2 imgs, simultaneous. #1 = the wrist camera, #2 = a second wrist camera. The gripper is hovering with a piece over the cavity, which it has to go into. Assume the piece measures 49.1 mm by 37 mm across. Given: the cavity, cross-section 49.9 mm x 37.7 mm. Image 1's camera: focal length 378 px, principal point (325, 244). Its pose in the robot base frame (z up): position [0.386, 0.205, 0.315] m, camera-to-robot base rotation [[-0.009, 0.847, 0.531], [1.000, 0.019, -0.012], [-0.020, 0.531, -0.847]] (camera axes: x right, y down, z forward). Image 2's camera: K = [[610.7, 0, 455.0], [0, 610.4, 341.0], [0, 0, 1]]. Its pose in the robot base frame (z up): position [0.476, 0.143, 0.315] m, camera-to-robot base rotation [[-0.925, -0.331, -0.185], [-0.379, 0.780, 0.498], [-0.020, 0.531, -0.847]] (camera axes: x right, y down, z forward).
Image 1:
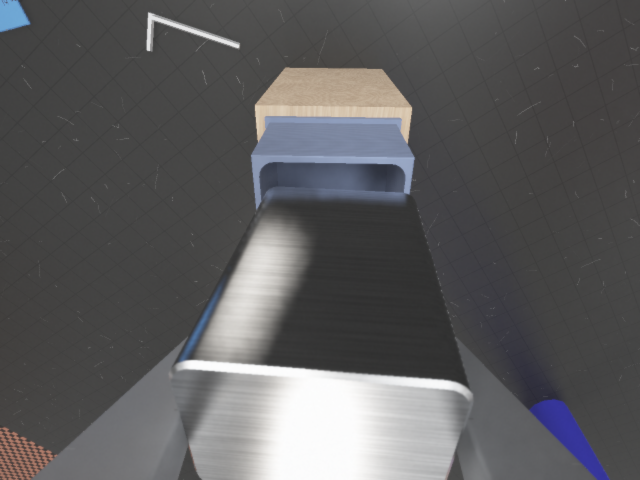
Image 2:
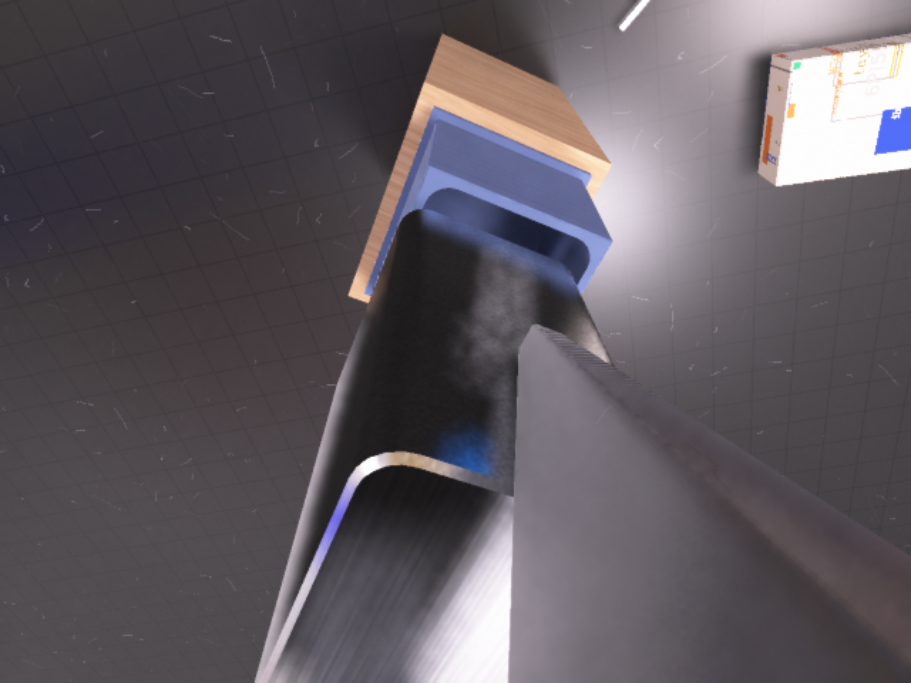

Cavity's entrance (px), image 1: (331, 213)
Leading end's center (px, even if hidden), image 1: (337, 238)
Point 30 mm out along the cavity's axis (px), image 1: (330, 260)
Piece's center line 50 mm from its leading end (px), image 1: (326, 348)
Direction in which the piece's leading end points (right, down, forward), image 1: [0.08, -0.52, 0.85]
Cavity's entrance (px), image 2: (471, 311)
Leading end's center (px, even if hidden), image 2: (448, 337)
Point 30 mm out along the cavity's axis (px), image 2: (472, 390)
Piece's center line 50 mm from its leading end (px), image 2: (451, 506)
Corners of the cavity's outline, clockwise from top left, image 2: (434, 179), (599, 247), (501, 415), (359, 367)
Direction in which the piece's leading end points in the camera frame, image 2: [-0.02, -0.49, 0.87]
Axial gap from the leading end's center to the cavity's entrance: 10.4 mm
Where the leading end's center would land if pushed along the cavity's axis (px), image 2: (450, 313)
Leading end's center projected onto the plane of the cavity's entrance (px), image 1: (337, 224)
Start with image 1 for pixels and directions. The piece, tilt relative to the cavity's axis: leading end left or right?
Right
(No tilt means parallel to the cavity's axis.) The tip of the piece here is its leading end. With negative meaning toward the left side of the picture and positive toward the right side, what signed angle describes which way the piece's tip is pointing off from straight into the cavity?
+4°
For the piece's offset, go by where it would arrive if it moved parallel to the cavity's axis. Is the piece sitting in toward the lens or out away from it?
out
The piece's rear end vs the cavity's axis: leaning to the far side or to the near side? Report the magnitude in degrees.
Near side, 1°
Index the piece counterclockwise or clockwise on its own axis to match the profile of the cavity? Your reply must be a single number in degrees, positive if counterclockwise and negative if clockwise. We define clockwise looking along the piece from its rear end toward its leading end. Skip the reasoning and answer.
1
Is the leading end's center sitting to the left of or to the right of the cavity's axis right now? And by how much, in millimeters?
Right, 2.2 mm
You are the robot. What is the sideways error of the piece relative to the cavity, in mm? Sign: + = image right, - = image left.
+2.2 mm
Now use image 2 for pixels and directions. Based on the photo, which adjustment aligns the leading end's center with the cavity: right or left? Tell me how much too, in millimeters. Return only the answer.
Right, 4.9 mm
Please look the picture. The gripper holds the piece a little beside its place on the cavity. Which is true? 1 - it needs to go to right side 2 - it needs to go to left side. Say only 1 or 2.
1
